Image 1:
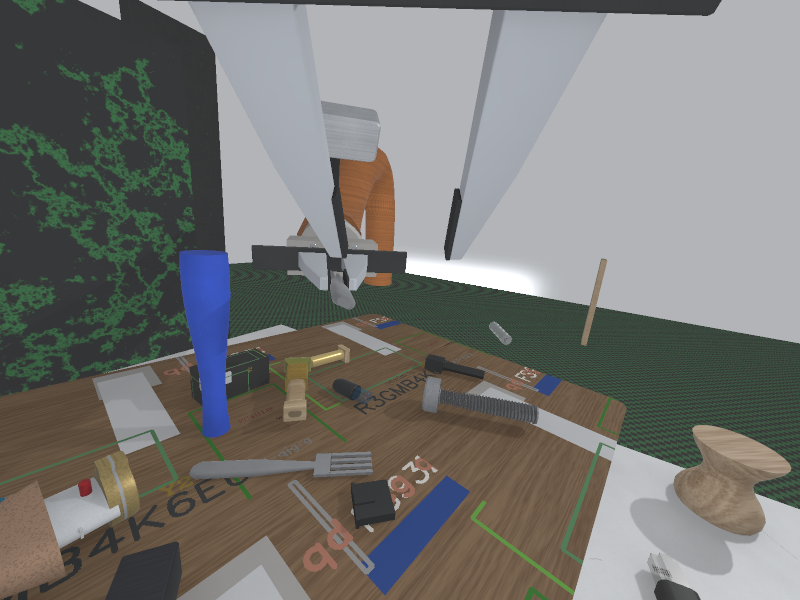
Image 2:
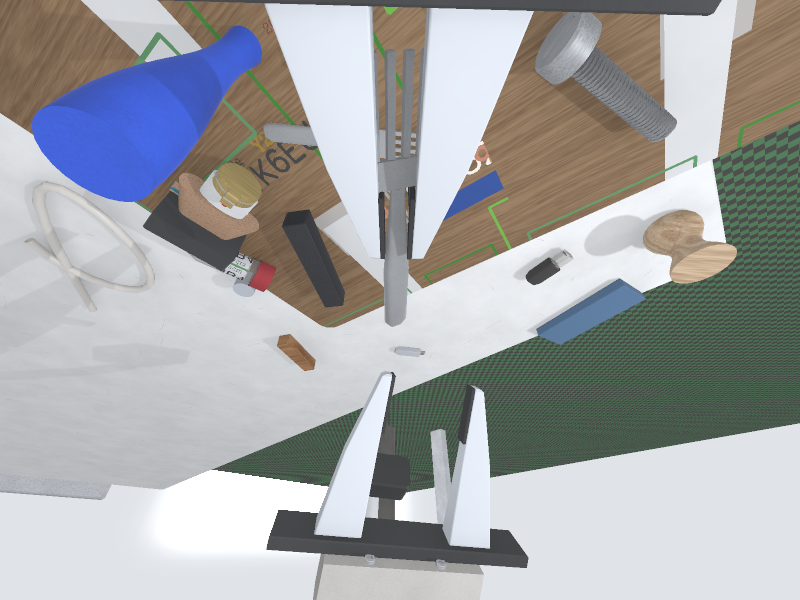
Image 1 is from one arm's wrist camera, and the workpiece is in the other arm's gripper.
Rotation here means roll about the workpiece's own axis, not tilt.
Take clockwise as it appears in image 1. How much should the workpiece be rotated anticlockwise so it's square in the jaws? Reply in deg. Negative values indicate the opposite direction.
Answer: 25

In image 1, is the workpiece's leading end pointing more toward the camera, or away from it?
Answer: toward

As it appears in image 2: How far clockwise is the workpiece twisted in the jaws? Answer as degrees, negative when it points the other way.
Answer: -25

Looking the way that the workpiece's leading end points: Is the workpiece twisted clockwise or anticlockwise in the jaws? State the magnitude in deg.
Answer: anticlockwise, 25 degrees
